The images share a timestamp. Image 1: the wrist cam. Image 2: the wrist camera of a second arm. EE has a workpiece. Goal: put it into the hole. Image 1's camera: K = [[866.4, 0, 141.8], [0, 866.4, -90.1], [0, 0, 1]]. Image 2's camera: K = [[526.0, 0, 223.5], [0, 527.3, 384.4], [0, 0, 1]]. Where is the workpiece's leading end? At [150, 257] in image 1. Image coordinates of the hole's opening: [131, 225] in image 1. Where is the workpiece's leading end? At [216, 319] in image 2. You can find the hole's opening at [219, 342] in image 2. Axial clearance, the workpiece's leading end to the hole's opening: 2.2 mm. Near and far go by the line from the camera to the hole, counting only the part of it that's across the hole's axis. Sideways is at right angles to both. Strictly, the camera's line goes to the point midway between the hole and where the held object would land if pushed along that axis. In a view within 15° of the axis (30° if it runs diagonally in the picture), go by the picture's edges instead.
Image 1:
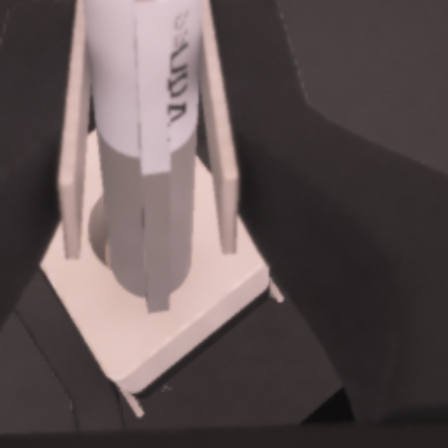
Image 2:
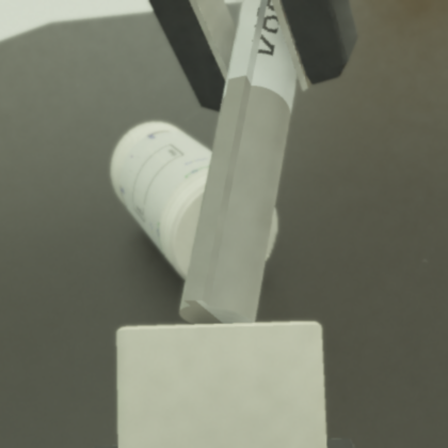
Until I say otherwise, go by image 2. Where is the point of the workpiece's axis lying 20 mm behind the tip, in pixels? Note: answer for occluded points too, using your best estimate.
[242, 184]

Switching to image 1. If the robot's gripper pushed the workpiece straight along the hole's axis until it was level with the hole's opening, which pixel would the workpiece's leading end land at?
[153, 261]

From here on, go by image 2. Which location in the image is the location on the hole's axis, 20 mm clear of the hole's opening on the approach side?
[215, 206]

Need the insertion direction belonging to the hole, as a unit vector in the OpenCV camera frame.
[0.03, 1.00, -0.08]

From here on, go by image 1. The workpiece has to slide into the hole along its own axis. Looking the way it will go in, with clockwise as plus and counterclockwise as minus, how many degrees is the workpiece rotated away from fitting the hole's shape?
+26°

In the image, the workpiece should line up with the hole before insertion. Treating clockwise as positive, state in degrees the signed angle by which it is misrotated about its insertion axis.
+26°

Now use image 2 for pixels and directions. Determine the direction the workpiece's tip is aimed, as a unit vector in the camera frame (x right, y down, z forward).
[-0.17, 0.97, -0.19]

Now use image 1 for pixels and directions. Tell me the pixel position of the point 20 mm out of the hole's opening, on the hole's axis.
[106, 177]

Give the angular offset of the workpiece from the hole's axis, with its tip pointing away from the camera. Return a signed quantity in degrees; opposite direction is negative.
-8

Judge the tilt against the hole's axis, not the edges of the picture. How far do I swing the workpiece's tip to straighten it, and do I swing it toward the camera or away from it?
8°, away from the camera

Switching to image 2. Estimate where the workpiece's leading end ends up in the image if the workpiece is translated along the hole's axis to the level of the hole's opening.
[217, 336]

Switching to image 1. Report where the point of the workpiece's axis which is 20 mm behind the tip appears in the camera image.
[148, 173]

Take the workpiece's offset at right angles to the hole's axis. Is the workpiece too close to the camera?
Yes.

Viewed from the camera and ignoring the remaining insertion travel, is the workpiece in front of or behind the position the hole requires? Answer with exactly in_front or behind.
in_front
